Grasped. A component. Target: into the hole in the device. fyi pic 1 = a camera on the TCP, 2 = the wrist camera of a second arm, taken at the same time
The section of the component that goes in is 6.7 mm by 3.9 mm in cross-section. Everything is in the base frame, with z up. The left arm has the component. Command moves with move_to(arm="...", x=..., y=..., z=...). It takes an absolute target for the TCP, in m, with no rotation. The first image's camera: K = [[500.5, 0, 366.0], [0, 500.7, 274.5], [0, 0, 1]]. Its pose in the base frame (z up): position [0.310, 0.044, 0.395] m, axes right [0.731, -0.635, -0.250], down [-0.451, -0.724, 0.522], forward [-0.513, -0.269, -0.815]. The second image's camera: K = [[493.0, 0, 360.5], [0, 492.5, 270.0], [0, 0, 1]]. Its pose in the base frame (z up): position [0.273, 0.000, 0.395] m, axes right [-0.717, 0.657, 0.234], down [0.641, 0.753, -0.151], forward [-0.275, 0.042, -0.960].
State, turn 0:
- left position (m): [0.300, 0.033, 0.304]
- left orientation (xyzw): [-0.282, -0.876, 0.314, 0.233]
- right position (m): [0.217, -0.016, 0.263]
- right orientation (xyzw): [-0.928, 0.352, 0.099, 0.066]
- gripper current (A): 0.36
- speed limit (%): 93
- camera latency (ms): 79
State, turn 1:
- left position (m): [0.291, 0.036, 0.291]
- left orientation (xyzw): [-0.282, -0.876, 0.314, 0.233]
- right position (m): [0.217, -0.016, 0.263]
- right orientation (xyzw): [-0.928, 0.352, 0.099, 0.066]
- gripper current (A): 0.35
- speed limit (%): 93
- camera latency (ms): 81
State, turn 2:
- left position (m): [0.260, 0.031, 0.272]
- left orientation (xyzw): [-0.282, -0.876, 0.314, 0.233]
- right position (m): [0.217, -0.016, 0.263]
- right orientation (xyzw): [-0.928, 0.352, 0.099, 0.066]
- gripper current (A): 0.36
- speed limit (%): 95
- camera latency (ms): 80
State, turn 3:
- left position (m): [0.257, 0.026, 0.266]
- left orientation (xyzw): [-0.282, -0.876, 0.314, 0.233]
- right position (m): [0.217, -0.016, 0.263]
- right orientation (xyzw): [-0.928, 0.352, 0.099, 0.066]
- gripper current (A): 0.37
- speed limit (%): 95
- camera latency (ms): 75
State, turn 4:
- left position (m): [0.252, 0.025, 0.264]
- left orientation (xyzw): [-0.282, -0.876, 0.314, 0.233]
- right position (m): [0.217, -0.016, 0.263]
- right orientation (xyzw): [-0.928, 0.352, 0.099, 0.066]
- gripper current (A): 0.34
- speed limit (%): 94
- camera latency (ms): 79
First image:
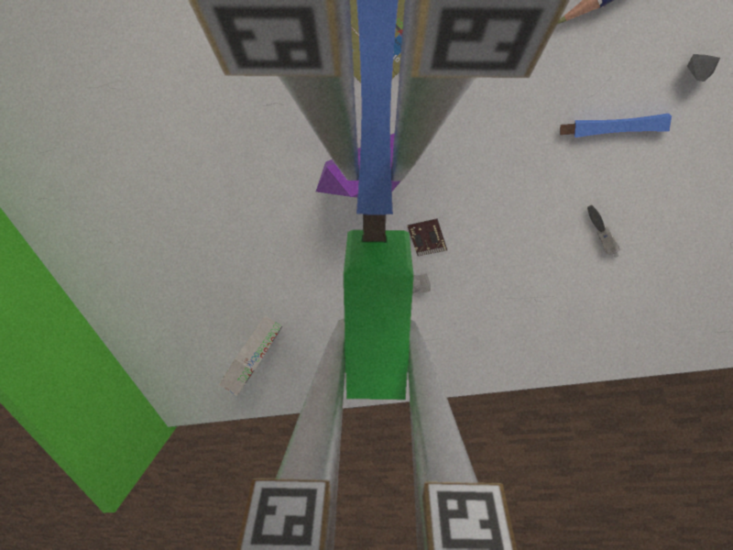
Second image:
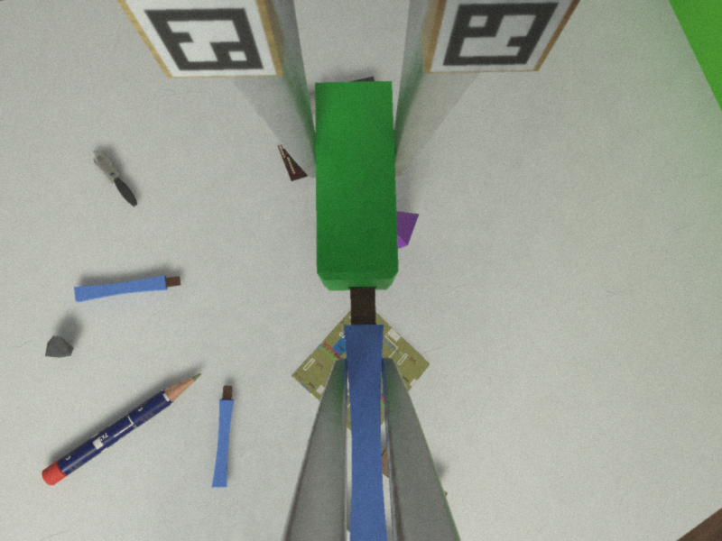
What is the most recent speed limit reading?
94%

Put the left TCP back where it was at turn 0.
move_to(arm="left", x=0.300, y=0.033, z=0.304)

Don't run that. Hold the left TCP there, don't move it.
move_to(arm="left", x=0.252, y=0.025, z=0.264)
